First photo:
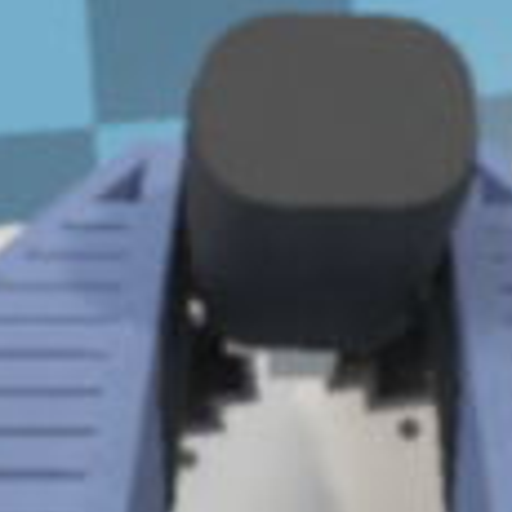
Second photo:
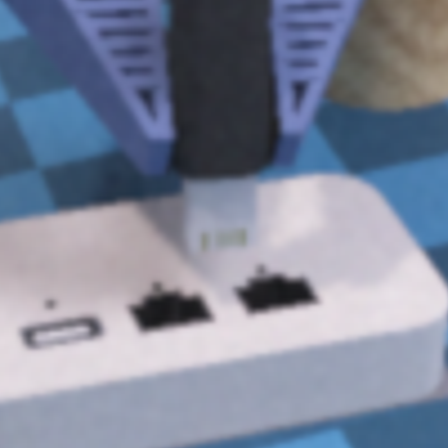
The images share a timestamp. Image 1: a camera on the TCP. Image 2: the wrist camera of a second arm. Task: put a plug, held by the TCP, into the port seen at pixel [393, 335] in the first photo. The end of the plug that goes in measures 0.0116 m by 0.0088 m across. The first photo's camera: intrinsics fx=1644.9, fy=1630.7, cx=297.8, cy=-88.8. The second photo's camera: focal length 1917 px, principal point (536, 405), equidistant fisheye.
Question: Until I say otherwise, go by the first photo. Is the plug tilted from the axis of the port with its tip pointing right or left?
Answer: left

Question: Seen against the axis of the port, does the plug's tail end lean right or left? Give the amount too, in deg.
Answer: 1.7° right

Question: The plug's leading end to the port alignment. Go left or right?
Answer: right

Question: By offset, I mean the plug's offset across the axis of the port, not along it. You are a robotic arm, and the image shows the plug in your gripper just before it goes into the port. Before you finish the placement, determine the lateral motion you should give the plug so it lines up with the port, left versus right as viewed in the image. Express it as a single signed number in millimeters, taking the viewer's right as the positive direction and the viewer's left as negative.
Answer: +8.8 mm

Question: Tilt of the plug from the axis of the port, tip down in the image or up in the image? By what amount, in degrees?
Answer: 2.7° up

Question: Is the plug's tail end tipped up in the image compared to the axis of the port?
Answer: no

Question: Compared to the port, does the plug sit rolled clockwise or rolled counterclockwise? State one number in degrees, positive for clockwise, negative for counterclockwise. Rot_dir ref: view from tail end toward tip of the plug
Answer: +8.1

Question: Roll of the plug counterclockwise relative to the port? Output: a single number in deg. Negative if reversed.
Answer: -8.1

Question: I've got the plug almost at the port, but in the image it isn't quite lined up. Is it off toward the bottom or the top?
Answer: bottom

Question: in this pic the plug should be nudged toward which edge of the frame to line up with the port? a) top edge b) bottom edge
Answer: a

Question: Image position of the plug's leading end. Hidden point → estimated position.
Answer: (298, 313)

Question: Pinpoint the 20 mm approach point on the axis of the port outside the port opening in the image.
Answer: (409, 275)

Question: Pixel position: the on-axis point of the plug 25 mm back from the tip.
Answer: (311, 239)

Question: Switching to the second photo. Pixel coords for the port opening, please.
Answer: (171, 313)

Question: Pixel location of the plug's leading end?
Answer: (221, 240)

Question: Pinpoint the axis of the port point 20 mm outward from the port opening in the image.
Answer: (172, 216)

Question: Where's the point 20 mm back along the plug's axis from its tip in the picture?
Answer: (220, 137)

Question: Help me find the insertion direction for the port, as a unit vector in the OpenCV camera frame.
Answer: [-0.12, 0.79, 0.61]

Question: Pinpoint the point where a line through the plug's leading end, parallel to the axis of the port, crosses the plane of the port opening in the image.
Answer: (219, 304)

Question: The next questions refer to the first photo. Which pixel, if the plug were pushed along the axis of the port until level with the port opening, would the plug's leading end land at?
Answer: (296, 350)
